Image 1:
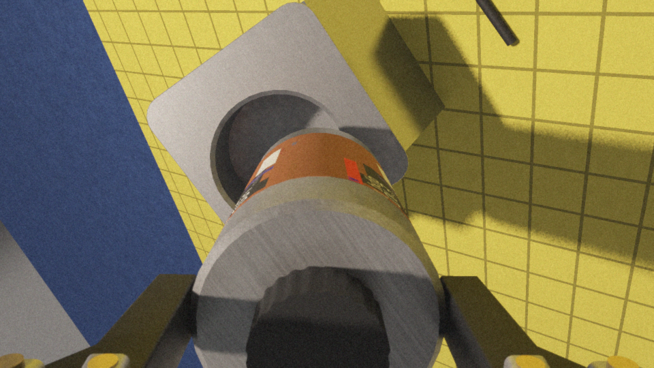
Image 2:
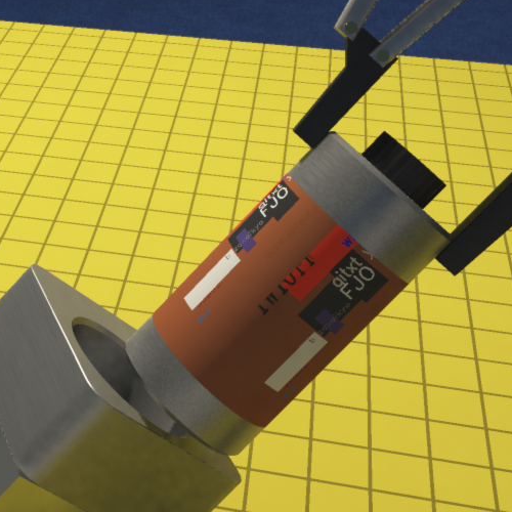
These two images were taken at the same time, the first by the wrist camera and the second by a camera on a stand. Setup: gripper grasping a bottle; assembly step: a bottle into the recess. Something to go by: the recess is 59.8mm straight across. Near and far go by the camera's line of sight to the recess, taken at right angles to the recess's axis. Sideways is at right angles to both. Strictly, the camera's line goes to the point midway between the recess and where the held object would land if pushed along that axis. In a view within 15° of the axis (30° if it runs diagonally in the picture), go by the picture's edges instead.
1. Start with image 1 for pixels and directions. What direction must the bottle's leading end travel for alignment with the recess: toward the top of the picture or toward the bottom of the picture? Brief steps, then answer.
Leading end at (319, 192), recess at (280, 161)
Gap along the axis ≈ 9.2 mm
Pushed straight in, it lands at (319, 187)
Its miss has a component of 26.3 px toward the bottom of the picture
Scale that way ≈ 2.15 px/mm
Offset = 26.3 / 2.15 = 12.2 mm
Answer: Up
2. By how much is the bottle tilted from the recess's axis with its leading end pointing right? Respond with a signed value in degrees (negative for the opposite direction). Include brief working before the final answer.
Leading end at (319, 192)
50 mm back along its center line: (319, 230)
If it were straight, that would be at (319, 230)
The difference has a component of 0.0 px left
At about 2.9 px/mm, that's 0.0 / 2.9 = 0.0 mm
Its back end leans asin(0.0 / 50) = 0° that way
Answer: 0
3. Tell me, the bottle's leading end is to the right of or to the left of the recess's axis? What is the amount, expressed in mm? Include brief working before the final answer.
Leading end at (319, 192), recess at (280, 161)
Gap along the axis ≈ 9.2 mm
Pushed straight in, it lands at (319, 187)
Its miss has a component of 38.4 px right
Scale that way ≈ 2.2 px/mm
Offset = 38.4 / 2.2 = 17.5 mm
Answer: Right, 17.5 mm
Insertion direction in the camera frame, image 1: [-0.01, -0.24, 0.97]
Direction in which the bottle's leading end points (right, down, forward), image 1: [-0.01, -0.24, 0.97]
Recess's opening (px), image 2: (132, 375)
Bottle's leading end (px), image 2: (179, 399)
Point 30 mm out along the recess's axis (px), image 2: (183, 321)
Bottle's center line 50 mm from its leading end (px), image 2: (269, 306)
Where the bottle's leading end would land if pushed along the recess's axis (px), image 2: (162, 416)
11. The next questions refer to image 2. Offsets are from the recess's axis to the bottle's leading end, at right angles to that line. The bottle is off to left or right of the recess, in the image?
Right
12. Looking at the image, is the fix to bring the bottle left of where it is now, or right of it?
The fix is to bring it left.
